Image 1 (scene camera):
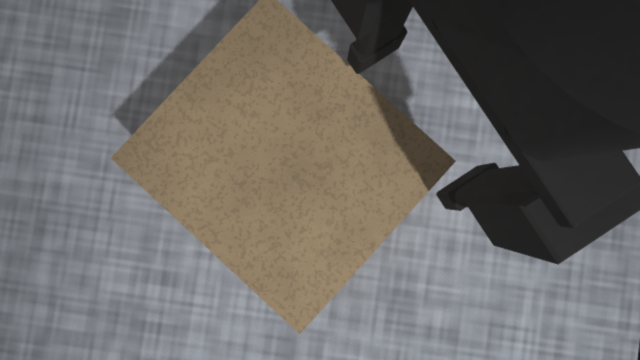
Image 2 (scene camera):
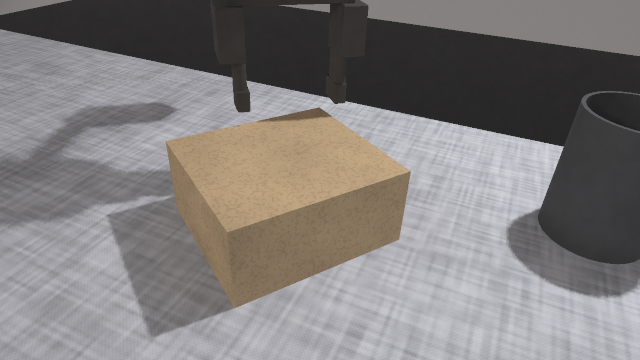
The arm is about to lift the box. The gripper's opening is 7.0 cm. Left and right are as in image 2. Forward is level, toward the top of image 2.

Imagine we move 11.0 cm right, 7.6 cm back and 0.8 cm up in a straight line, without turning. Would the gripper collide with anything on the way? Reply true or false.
false
